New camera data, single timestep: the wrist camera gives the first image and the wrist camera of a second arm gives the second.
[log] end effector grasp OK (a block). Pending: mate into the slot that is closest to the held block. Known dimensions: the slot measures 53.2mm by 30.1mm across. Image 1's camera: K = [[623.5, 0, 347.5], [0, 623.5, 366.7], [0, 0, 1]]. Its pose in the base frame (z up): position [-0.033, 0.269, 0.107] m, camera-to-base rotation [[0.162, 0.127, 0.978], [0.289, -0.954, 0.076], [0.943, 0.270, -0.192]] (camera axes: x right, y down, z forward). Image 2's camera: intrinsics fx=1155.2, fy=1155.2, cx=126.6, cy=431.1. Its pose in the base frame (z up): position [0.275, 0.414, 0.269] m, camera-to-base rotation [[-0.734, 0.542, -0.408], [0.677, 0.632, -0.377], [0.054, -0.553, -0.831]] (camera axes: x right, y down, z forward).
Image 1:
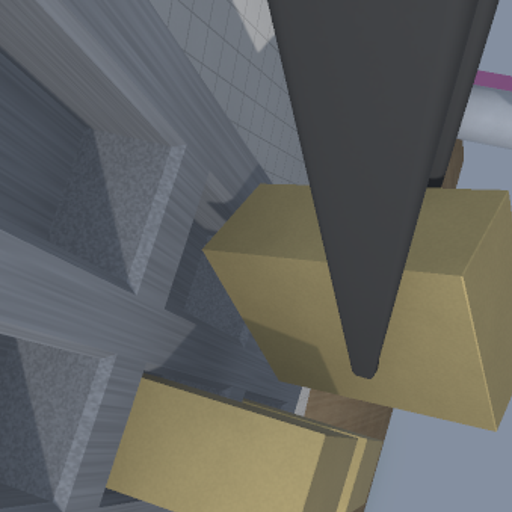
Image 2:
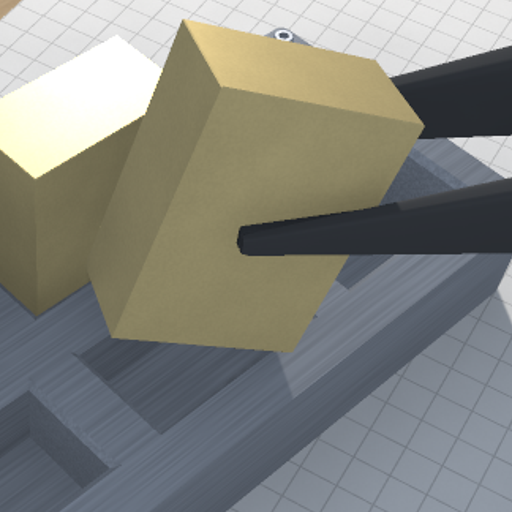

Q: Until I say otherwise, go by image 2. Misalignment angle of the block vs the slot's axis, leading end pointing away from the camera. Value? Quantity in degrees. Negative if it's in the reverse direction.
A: -15
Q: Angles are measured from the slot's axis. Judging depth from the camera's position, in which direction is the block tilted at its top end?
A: Away from the camera's position
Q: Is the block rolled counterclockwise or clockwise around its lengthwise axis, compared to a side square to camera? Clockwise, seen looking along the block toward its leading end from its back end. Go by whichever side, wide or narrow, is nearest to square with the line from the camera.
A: Counterclockwise
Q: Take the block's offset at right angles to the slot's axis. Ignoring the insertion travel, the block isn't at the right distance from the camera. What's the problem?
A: It's too close to the camera.
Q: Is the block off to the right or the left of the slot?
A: It's off to the left.
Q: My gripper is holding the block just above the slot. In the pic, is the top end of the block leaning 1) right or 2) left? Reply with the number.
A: 1
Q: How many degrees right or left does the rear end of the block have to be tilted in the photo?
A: 14° left.
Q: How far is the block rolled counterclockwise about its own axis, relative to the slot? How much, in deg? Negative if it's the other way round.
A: -29
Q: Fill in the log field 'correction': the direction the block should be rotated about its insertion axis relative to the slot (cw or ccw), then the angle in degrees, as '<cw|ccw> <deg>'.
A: ccw 29
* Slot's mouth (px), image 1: [230, 273]
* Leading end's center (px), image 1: [269, 288]
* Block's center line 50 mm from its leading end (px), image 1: [433, 310]
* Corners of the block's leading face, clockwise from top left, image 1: [259, 183], [321, 318], [278, 381], [201, 249]
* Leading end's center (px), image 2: [188, 310]
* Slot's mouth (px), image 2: [195, 333]
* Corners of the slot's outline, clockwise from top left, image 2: [79, 350], [226, 250], [307, 316], [161, 425]
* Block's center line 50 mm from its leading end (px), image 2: [271, 140]
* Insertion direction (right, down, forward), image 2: [-0.05, 0.55, 0.83]
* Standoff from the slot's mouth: 11.1 mm
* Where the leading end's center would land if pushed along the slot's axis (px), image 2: [184, 337]
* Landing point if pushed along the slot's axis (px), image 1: [233, 278]
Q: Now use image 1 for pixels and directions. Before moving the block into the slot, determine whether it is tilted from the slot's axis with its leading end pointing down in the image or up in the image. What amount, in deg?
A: Down, 6 degrees
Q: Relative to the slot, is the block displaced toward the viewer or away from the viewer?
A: Away from the viewer
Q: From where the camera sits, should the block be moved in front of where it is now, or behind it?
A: in front
